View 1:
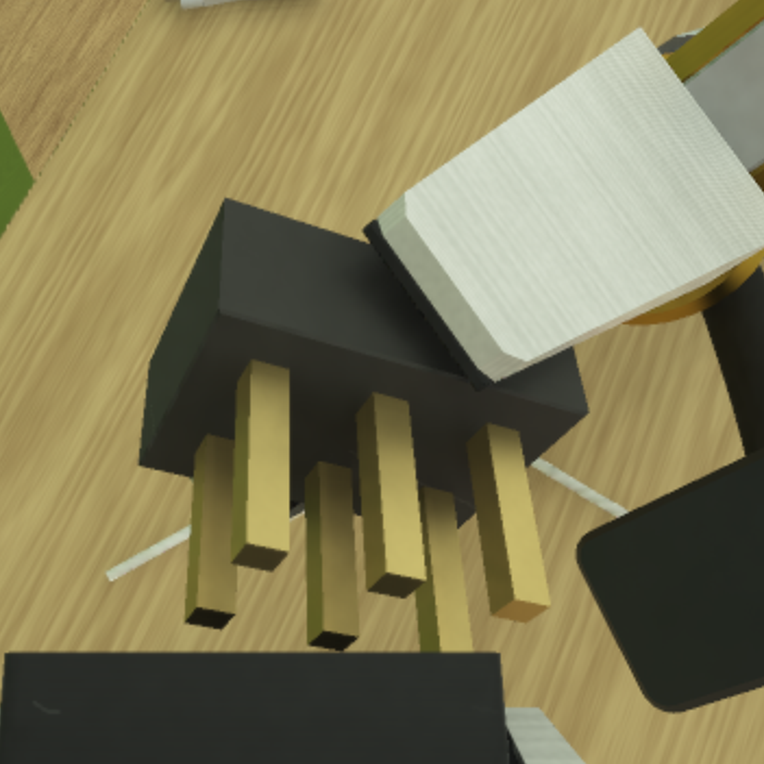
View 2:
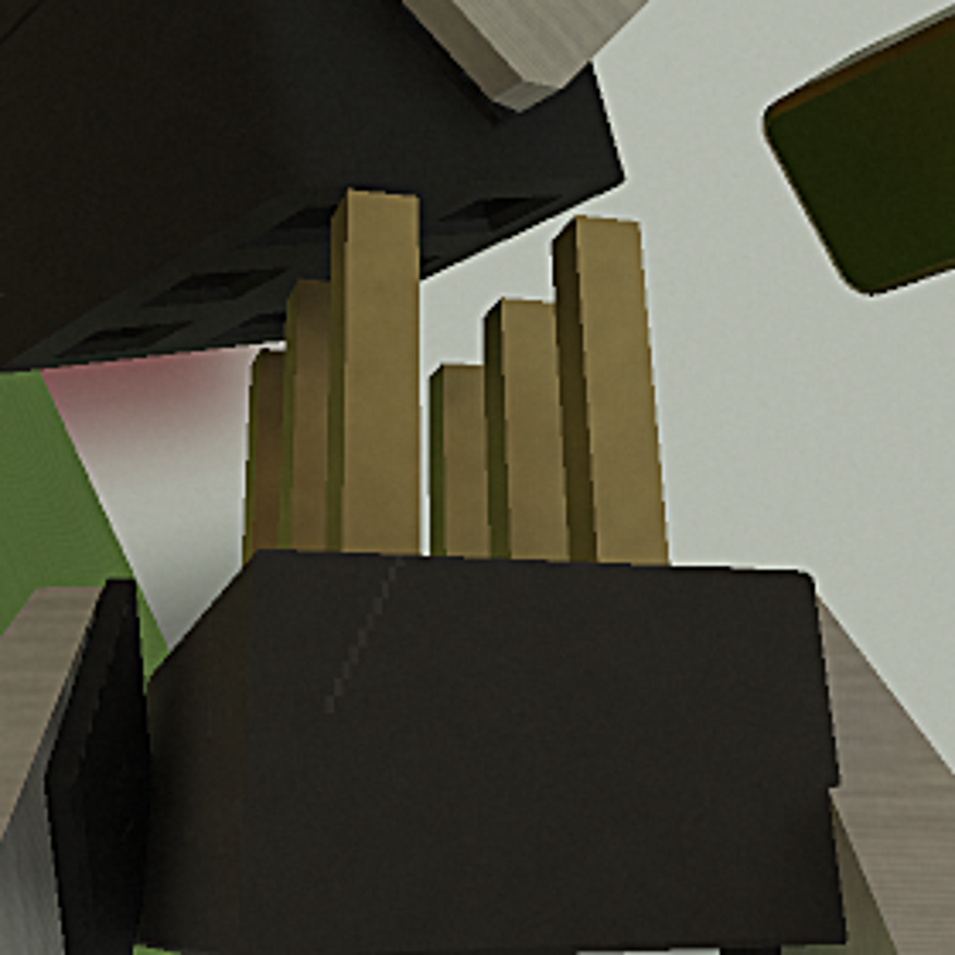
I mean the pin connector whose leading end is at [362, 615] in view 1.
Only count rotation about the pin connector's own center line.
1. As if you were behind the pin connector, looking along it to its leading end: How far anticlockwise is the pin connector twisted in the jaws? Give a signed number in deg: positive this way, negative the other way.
-15.9

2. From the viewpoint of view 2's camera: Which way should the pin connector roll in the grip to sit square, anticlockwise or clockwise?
anticlockwise

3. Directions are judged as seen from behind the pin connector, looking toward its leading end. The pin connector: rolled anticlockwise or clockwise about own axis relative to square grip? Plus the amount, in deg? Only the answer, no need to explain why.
clockwise, 15.9°
